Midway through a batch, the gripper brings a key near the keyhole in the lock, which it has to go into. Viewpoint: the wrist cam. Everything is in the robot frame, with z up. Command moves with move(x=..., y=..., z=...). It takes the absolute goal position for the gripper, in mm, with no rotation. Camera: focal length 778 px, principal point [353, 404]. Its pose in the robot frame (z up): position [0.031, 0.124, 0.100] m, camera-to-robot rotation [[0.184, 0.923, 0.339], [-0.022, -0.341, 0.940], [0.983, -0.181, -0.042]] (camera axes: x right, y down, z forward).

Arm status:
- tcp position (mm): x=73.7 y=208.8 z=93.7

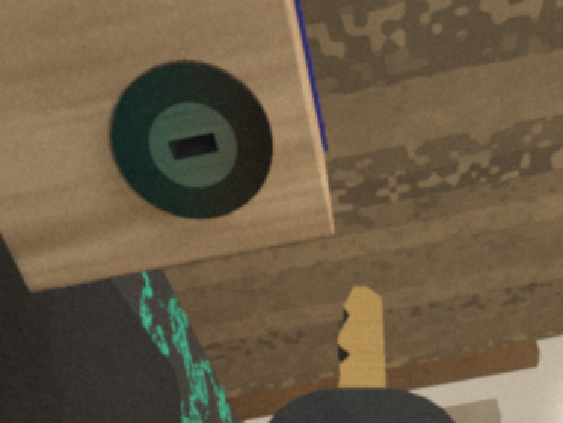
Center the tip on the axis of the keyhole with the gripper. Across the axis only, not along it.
move(x=49.8, y=200.0, z=73.5)
